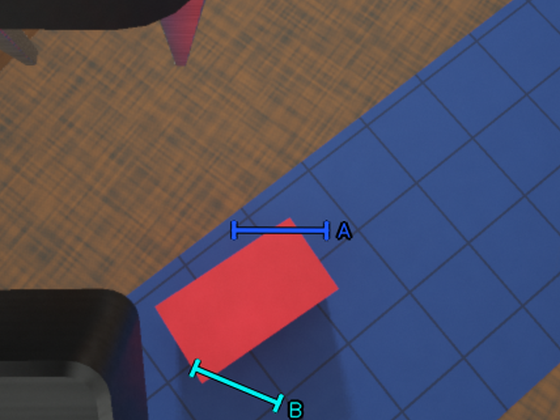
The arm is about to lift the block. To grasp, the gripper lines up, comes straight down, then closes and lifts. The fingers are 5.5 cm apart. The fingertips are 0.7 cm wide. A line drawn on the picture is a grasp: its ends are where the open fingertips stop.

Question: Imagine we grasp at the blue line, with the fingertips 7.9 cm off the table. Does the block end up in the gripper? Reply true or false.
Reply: false
